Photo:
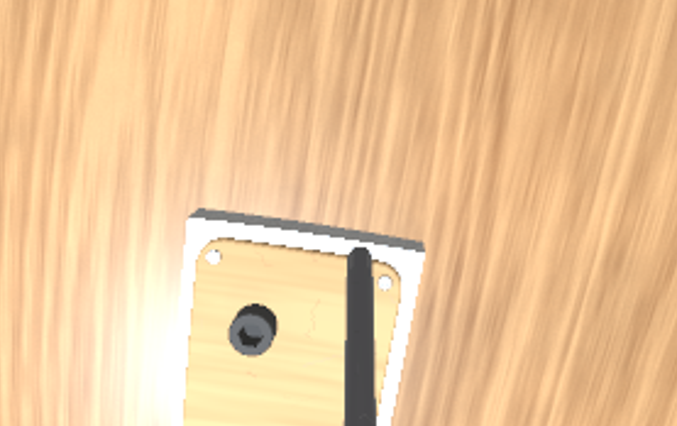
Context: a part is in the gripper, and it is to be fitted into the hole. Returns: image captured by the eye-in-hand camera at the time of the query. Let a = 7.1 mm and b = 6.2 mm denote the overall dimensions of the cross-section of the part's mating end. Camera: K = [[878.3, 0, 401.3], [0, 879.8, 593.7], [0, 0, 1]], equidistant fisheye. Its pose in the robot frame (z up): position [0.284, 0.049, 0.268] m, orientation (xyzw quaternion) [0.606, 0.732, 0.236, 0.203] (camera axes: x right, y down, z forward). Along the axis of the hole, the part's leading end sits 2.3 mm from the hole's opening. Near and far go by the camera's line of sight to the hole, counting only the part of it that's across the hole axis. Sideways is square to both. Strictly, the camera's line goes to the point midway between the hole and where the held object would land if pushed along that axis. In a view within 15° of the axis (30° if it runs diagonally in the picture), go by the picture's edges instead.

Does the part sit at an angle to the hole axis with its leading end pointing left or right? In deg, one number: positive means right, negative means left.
-10
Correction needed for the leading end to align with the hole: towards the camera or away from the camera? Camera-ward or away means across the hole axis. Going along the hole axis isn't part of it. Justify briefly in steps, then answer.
Leading end at (359, 255), hole at (250, 335)
Gap along the axis ≈ 2.3 mm
Pushed straight in, it lands at (360, 253)
Its miss has a component of 114.9 px towards the camera
Scale that way ≈ 3.34 px/mm
Offset = 114.9 / 3.34 = 34.4 mm
Final answer: Away
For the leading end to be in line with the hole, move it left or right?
Left
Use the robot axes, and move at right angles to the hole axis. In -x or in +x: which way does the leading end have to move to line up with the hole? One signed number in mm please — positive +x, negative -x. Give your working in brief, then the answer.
Move right ≈ -20.6 mm, along [0.21, 0.98, 0.00]
Move away from the camera ≈ 34.4 mm, along [0.98, -0.21, 0.00]
x: -20.6 × 0.21 + 34.4 × 0.98 = 29.4 mm
Final answer: 29.4
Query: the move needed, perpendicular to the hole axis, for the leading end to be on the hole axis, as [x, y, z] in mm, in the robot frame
[29.3, -27.3, 0.0]
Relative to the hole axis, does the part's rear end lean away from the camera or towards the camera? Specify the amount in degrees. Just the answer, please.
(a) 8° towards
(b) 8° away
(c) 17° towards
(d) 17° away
d
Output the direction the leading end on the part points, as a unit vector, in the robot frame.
[-0.32, -0.11, -0.94]
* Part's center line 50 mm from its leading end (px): (359, 374)
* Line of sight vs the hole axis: 22°
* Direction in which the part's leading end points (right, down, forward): [-0.03, -0.82, 0.56]
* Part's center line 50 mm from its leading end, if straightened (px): (347, 310)
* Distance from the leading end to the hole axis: 40.1 mm
